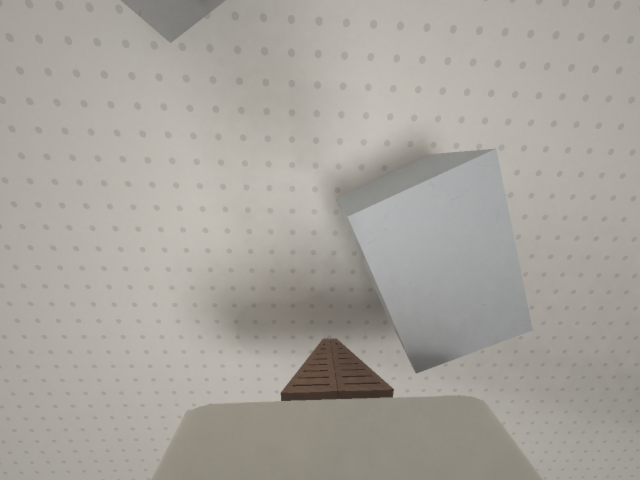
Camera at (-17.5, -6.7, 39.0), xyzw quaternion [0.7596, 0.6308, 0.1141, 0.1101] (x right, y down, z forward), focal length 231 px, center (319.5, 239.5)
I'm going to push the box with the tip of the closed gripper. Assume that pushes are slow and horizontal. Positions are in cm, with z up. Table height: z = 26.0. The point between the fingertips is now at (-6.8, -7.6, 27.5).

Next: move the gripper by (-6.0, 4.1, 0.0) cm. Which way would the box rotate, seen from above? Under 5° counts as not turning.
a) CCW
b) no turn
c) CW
c
